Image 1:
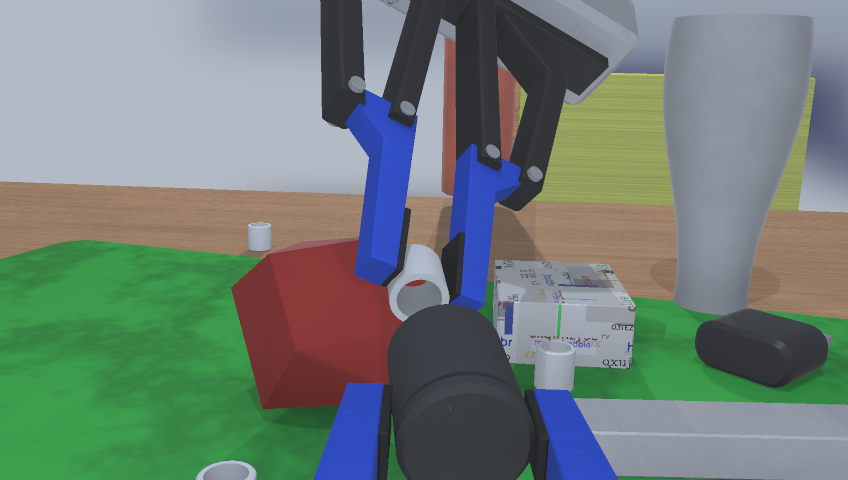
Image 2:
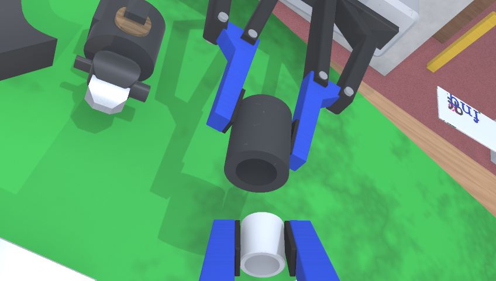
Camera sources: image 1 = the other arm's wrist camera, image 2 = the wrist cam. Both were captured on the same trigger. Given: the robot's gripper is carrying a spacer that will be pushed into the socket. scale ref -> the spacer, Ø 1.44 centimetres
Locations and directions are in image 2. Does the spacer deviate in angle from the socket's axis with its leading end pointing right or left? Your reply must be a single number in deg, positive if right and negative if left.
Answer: -3.9

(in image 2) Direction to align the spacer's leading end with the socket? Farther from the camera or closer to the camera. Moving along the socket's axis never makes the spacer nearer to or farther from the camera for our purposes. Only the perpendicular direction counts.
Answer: farther

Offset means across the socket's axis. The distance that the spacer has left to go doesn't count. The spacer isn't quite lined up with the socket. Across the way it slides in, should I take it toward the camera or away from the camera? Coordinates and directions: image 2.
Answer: away

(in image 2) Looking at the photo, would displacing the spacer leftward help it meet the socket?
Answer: Yes

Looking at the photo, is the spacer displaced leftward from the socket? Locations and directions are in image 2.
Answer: No

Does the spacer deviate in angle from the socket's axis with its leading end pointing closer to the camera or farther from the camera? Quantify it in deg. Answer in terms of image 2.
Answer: farther, 5.6 degrees

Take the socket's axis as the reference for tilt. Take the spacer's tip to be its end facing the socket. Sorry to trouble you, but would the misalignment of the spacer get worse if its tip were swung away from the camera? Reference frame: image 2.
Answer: Yes

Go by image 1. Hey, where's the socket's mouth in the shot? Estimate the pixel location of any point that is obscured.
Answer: (444, 356)

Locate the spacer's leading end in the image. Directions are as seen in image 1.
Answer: (419, 299)

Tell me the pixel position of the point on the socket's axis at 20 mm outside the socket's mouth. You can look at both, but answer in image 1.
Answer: (434, 314)

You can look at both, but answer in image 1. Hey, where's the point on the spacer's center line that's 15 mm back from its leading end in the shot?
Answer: (413, 268)

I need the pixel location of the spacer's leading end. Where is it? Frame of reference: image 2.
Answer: (262, 226)

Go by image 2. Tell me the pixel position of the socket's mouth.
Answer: (256, 172)

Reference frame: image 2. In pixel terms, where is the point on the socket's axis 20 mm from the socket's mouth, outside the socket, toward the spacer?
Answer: (250, 217)

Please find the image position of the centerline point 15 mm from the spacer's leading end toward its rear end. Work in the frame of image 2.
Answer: (262, 264)

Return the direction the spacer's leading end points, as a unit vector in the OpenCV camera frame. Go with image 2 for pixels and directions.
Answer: [0.03, -0.65, 0.76]

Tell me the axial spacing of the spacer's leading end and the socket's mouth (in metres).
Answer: 0.0233 m

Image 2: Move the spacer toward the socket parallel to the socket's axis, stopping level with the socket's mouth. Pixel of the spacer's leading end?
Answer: (267, 172)

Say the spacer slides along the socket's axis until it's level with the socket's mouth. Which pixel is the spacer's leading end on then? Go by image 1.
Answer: (429, 346)
